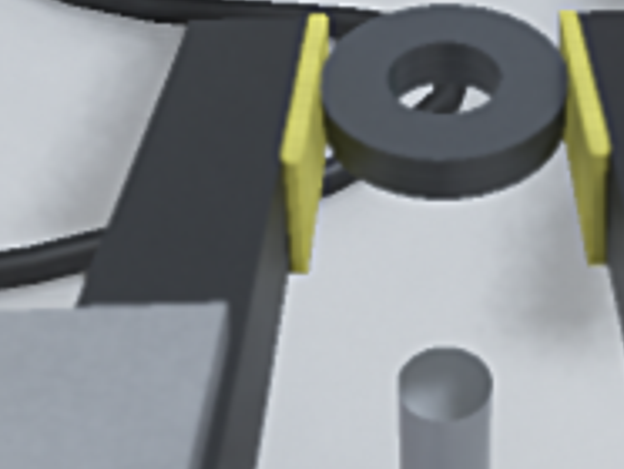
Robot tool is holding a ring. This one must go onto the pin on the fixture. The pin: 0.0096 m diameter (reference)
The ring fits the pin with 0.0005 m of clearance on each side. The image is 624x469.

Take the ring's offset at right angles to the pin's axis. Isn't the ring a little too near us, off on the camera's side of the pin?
No
